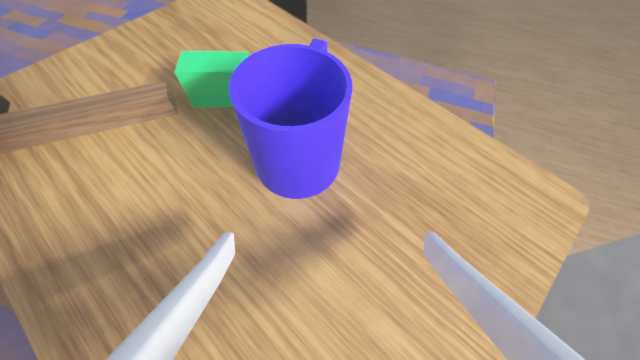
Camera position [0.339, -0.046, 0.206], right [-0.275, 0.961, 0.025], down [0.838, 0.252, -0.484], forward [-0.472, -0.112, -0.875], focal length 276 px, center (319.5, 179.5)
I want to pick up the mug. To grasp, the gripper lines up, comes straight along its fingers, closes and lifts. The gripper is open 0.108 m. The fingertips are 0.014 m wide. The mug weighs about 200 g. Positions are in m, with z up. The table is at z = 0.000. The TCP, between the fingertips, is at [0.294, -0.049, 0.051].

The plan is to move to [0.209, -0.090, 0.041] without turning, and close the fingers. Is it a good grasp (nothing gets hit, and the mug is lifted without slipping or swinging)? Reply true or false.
true

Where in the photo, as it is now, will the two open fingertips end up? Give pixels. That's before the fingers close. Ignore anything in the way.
[234, 126] and [376, 128]

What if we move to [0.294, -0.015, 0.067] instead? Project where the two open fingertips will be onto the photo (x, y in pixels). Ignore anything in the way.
[289, 253] and [502, 253]

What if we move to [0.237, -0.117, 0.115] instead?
[120, 57] and [342, 60]
